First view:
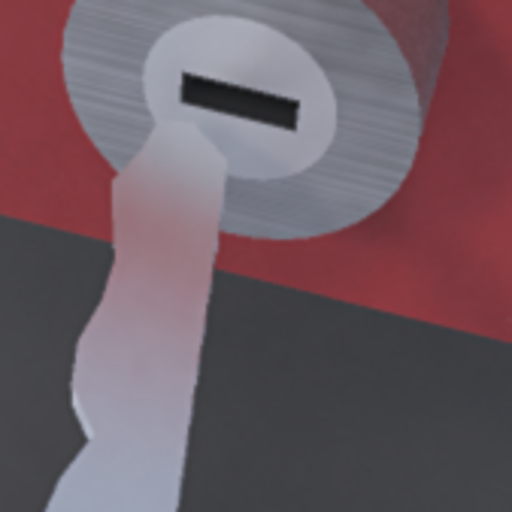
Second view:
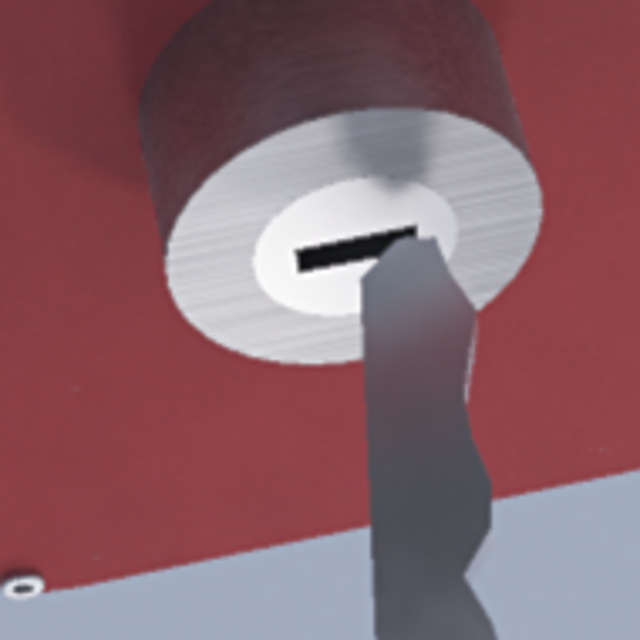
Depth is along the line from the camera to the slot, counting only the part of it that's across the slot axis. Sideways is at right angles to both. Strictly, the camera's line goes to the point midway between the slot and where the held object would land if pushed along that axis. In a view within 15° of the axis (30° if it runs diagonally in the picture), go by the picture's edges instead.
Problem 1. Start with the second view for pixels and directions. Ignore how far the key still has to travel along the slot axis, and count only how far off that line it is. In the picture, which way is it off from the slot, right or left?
right
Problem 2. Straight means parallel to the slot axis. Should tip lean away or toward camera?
toward
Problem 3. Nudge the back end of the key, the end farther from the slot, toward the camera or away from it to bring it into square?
Away from it
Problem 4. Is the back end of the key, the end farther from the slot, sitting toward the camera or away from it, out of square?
Toward the camera
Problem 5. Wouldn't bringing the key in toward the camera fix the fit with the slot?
No
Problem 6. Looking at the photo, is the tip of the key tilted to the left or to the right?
To the right.
